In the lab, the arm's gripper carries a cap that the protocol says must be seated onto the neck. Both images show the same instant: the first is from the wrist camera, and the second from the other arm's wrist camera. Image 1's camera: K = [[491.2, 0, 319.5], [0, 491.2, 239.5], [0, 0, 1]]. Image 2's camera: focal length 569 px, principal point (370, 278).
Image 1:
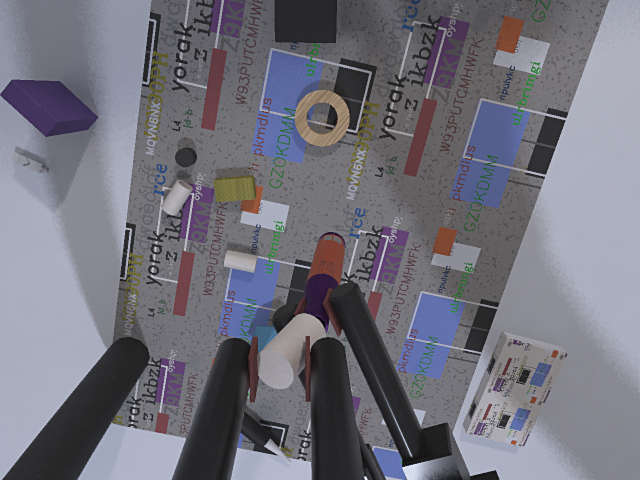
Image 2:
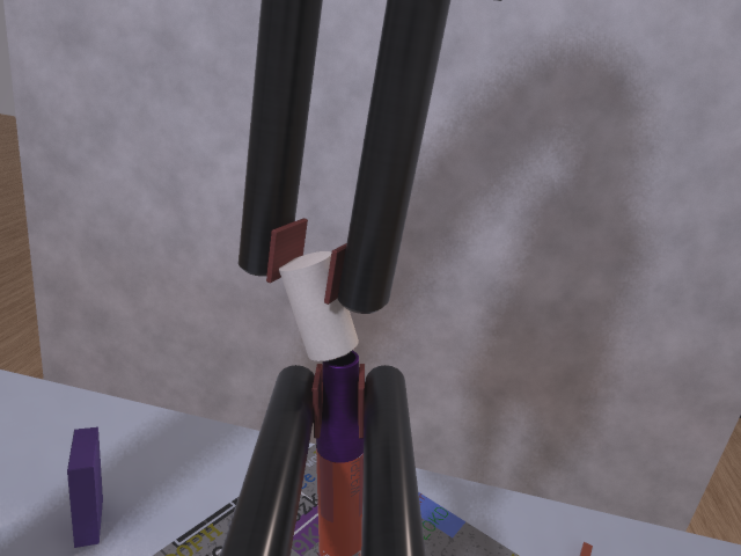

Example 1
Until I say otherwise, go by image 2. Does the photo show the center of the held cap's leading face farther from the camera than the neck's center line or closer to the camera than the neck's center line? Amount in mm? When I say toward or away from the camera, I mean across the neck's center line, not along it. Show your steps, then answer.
Image 2: leading end at (333, 349), neck at (340, 357)
Image 1: leading end at (308, 330), neck at (314, 326)
Let g be the gap along the axis, d the offset away from image 2's camera, and s the offset to the right in image 2
s ≈ -2.2 mm
In image 2 it looks 2.6 mm out along the axis: 0.84 g + 0.54 d = 2.6
In image 1 it looks 2.1 mm out along the axis: 0.53 g - 0.66 d - 0.53 s = 2.1
Solving: g = 2.6 mm, d = 0.7 mm
Answer: 0.7 mm farther
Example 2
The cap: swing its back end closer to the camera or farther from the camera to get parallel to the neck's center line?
closer
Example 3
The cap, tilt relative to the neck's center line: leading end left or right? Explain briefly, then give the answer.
Leading end at (333, 349)
20 mm back along its center line: (314, 289)
If it were straight, that would be at (332, 290)
The difference has a component of 18.7 px left
At about 3.39 px/mm, that's 18.7 / 3.39 = 5.5 mm
Its back end leans asin(5.5 / 20) = 16° that way, so its leading end points right
Answer: right
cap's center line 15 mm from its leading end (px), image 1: (291, 349)
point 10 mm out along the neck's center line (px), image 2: (340, 329)
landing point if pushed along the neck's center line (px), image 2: (333, 356)
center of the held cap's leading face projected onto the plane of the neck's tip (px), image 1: (309, 327)
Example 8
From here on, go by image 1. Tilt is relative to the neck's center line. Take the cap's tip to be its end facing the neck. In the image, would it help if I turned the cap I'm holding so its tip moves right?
No
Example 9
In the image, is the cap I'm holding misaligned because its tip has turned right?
Yes
